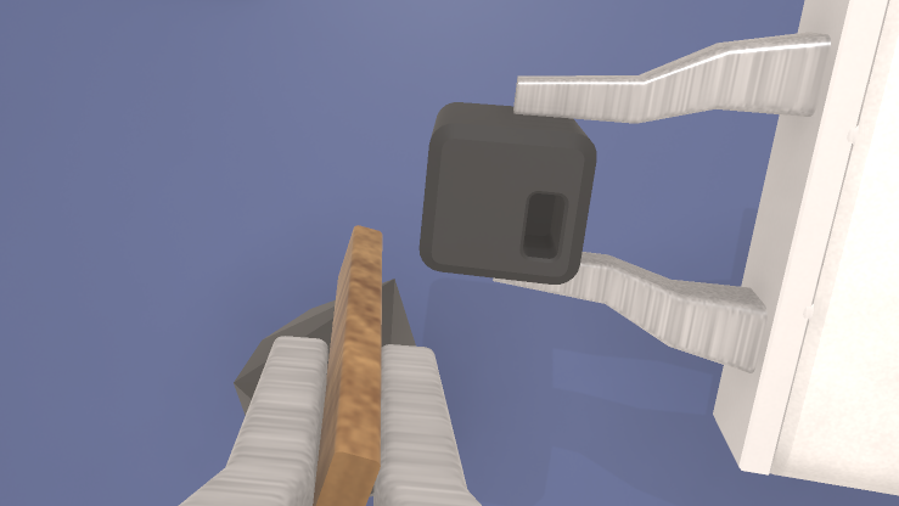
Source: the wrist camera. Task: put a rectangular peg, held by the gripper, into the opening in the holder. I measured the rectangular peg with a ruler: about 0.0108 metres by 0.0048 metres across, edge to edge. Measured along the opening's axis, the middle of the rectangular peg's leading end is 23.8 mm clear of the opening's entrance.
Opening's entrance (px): (543, 227)
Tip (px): (359, 256)
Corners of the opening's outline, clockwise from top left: (530, 193), (566, 196), (557, 260), (522, 256)
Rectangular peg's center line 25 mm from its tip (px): (354, 340)
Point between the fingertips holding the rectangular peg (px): (352, 372)
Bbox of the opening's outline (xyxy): [522, 193, 566, 260]
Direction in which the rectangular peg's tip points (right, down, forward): [0.10, -0.40, 0.91]
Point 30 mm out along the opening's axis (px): (561, 284)
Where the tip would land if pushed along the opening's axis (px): (376, 217)
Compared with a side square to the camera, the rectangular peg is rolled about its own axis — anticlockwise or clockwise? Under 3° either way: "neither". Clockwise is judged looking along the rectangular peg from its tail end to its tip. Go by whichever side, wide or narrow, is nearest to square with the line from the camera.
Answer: Clockwise
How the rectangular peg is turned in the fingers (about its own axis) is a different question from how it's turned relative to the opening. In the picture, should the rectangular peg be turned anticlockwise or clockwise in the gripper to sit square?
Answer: anticlockwise
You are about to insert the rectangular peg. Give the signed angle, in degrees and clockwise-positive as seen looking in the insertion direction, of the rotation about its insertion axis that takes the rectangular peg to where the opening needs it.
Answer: -13°
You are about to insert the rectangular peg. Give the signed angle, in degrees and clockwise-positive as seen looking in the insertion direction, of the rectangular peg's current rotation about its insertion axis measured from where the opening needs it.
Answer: +13°
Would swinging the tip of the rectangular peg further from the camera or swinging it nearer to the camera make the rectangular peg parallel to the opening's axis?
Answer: Further
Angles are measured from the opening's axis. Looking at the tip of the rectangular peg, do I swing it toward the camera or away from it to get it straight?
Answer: Away
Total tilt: 10°
